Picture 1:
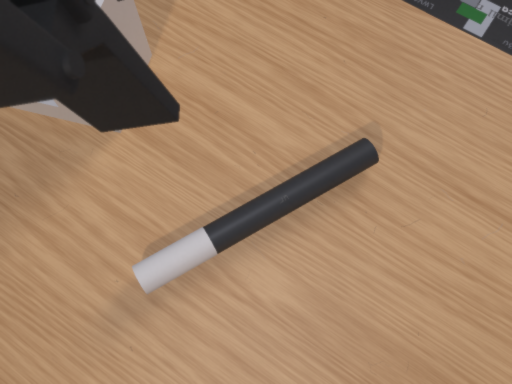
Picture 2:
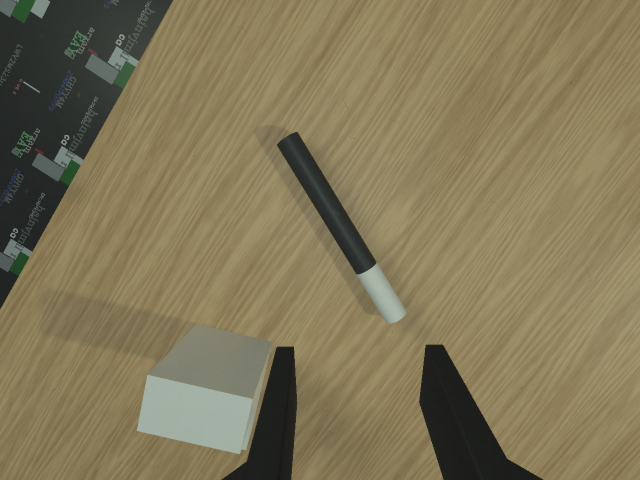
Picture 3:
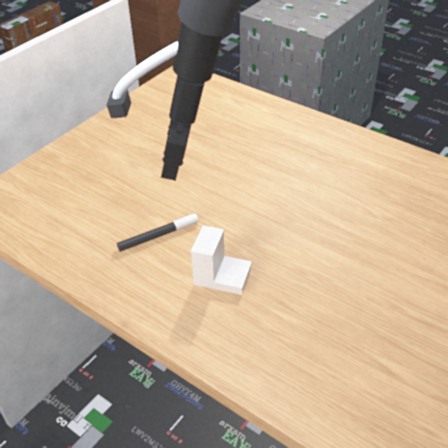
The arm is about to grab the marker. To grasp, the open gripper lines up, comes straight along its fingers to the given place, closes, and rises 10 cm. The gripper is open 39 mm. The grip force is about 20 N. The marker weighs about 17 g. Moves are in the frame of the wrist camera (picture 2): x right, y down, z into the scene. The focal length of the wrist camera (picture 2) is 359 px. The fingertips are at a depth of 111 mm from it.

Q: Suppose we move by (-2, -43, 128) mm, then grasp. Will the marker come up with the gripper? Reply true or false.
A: false

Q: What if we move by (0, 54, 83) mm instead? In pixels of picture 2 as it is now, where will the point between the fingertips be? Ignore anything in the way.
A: (342, 417)

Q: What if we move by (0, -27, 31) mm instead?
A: (350, 277)
